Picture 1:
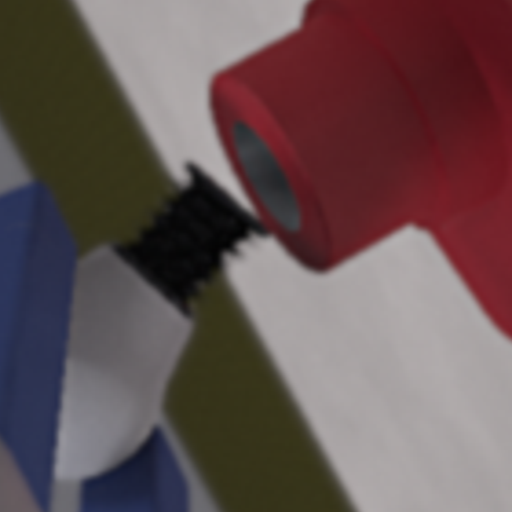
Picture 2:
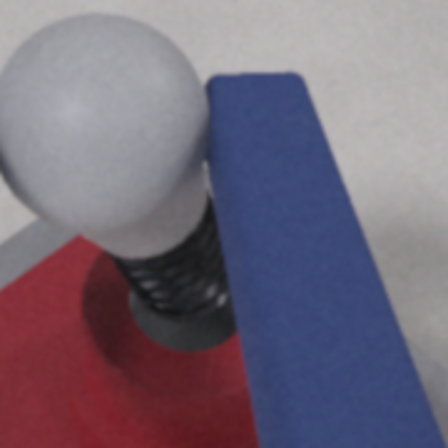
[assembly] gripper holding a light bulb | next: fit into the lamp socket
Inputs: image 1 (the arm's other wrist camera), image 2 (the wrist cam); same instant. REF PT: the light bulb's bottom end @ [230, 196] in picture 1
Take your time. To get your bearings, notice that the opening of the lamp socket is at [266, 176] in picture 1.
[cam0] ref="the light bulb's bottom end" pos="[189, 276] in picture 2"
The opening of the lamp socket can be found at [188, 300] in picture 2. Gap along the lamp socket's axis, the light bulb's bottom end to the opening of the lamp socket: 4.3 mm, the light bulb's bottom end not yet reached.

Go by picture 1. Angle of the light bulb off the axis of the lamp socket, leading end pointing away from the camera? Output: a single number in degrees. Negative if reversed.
-12

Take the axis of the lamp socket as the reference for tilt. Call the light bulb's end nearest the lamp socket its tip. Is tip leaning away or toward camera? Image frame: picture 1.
toward

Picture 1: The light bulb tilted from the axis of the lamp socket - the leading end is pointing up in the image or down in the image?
up

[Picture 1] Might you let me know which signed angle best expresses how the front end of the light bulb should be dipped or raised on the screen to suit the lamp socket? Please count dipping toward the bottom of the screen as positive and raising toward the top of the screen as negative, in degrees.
+18°
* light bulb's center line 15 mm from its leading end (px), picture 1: [130, 306]
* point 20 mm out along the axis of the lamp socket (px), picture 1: [97, 271]
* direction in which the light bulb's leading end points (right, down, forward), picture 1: [0.67, -0.74, -0.05]
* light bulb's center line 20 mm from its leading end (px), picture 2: [118, 157]
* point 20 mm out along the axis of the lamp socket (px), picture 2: [195, 185]
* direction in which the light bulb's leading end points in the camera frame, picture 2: [0.39, 0.67, 0.63]
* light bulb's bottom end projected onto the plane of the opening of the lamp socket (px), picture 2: [188, 298]
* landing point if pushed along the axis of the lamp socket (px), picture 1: [265, 176]
